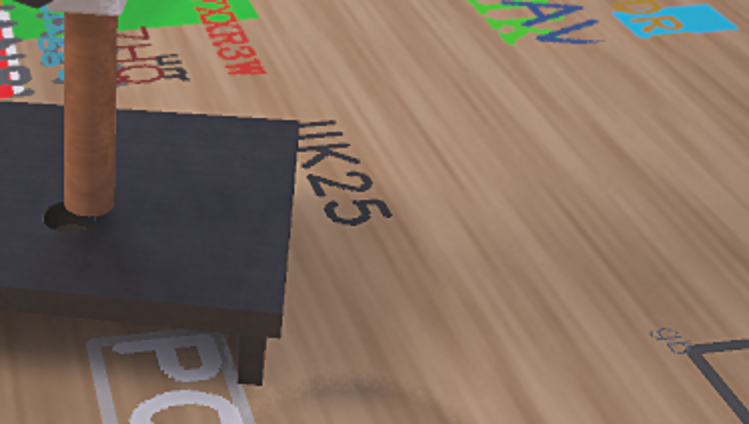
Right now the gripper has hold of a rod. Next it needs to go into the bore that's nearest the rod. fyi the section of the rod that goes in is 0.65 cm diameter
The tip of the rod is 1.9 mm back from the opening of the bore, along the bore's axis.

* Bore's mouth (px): (69, 216)
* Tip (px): (89, 203)
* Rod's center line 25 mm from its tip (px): (90, 26)
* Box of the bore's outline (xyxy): [43, 201, 94, 231]
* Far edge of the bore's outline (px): (68, 201)
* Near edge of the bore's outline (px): (69, 231)
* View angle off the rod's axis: 58 degrees
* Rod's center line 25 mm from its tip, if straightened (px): (83, 30)
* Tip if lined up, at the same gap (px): (68, 204)
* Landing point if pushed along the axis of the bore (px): (89, 215)
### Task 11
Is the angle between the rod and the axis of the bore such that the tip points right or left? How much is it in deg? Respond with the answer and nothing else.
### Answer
Left, 2 degrees
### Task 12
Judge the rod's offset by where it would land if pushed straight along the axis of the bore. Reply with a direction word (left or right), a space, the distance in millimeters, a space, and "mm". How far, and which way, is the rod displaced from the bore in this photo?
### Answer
right 2.7 mm
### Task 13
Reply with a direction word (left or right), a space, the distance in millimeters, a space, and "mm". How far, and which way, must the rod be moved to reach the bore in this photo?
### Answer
left 2.7 mm
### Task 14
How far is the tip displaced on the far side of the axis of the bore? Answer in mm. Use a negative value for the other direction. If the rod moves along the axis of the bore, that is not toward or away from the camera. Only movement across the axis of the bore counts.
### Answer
0.1
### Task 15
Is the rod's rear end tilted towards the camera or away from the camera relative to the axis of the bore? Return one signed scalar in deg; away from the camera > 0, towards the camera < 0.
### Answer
3
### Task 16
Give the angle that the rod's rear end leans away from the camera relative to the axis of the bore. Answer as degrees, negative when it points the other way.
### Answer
3
